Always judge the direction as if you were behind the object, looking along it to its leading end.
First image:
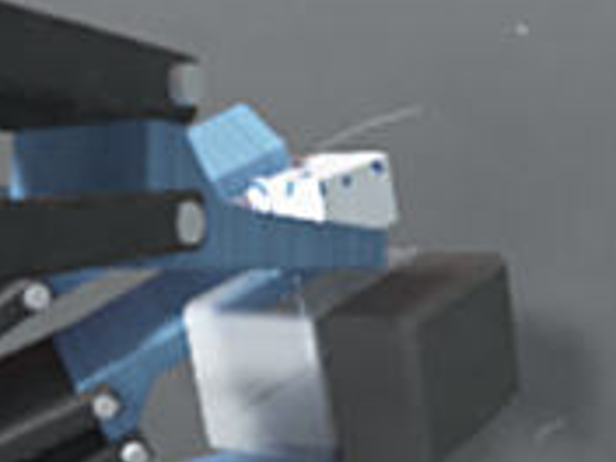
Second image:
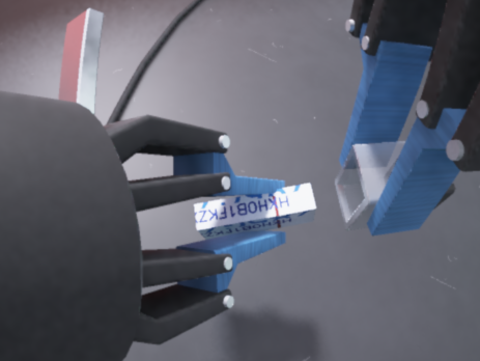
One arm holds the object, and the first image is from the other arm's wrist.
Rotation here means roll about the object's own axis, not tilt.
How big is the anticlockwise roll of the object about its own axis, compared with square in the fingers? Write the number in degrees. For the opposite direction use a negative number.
+24
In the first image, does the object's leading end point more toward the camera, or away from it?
Toward
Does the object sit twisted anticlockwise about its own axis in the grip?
Yes
